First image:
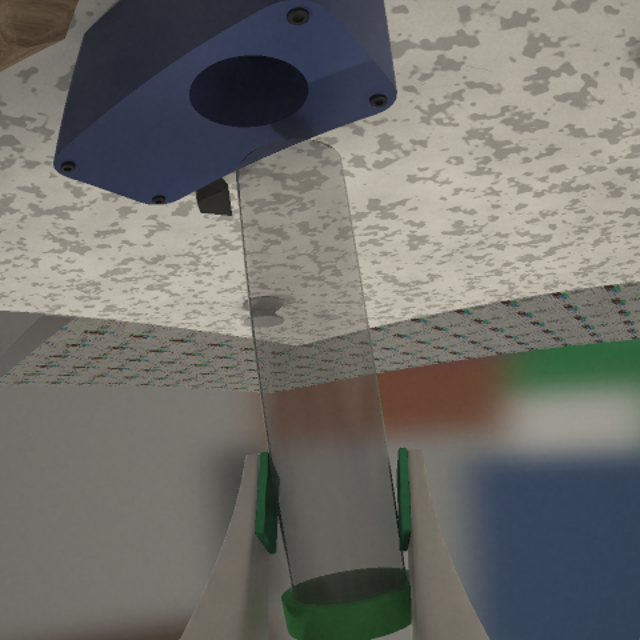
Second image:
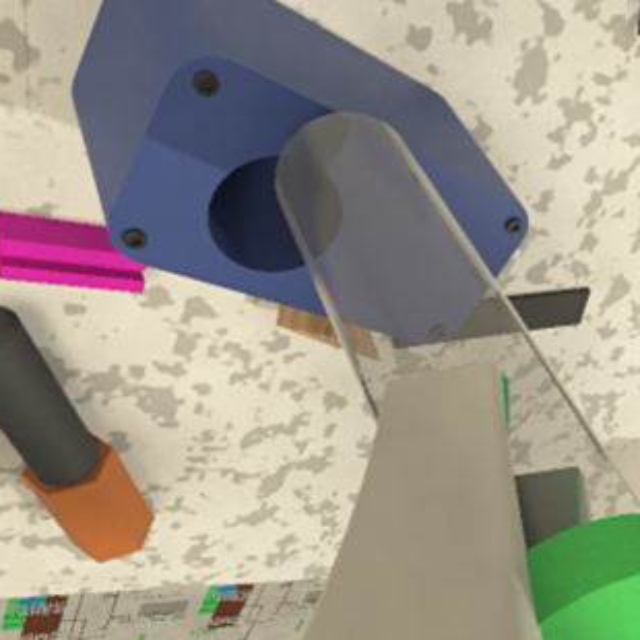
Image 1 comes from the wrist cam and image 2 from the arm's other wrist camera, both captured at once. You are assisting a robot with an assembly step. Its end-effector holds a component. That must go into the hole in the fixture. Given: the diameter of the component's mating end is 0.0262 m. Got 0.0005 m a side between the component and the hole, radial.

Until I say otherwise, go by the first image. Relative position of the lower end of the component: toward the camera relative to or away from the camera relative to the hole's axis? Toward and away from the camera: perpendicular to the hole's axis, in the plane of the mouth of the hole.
Away
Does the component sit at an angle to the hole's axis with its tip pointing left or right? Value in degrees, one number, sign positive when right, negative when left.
-5
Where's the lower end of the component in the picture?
(288, 165)
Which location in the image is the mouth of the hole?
(248, 94)
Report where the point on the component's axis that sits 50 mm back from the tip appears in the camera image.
(314, 354)
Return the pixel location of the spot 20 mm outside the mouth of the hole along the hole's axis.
(247, 160)
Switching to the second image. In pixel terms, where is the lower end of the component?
(345, 178)
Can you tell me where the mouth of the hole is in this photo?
(277, 217)
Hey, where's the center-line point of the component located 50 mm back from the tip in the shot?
(431, 337)
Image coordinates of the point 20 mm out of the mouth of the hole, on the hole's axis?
(304, 277)
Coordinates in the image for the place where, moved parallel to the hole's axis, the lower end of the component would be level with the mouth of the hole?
(326, 145)
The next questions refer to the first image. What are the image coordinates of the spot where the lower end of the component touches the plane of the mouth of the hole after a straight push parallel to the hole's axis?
(288, 130)
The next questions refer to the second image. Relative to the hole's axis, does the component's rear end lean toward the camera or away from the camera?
Toward
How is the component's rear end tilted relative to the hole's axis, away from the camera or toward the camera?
Toward
